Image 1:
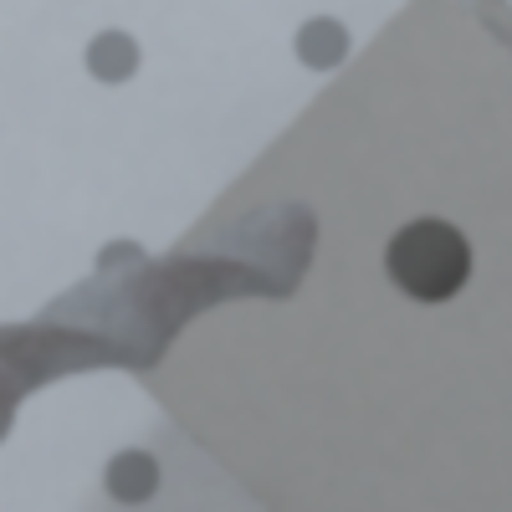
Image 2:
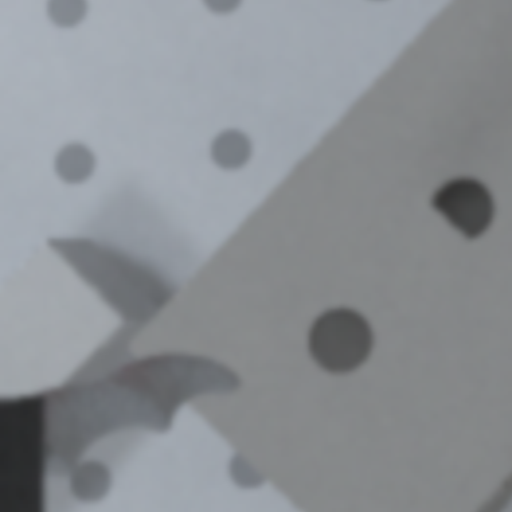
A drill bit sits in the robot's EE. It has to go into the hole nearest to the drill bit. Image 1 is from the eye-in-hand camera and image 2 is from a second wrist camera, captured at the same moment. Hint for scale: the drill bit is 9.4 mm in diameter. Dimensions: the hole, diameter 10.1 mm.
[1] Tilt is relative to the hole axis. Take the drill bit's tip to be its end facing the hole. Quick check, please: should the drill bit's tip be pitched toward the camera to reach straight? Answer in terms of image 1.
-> No
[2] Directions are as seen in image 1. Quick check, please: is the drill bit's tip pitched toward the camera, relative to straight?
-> Yes
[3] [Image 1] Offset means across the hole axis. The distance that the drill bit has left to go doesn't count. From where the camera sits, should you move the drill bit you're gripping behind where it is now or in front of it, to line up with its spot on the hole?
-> In front
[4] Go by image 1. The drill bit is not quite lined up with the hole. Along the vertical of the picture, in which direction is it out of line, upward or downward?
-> Upward
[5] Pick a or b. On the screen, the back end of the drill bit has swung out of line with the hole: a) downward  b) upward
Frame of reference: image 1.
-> a
